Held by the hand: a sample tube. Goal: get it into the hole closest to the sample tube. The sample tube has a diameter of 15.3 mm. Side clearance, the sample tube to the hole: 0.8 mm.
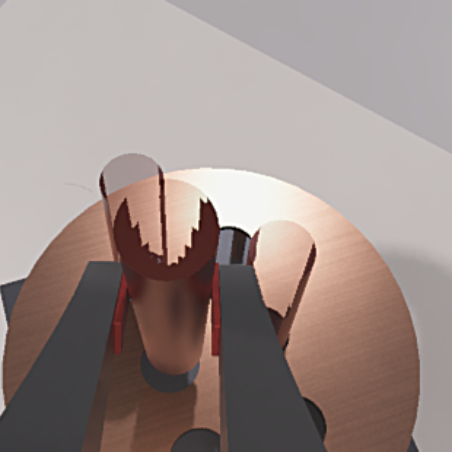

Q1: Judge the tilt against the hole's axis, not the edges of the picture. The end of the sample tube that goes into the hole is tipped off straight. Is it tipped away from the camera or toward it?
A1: away

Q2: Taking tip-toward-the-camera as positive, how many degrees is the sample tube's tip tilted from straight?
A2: -8.3 degrees

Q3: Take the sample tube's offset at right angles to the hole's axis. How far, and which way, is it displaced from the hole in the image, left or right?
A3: 1 mm right

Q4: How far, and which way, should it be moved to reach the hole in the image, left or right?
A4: 1 mm left
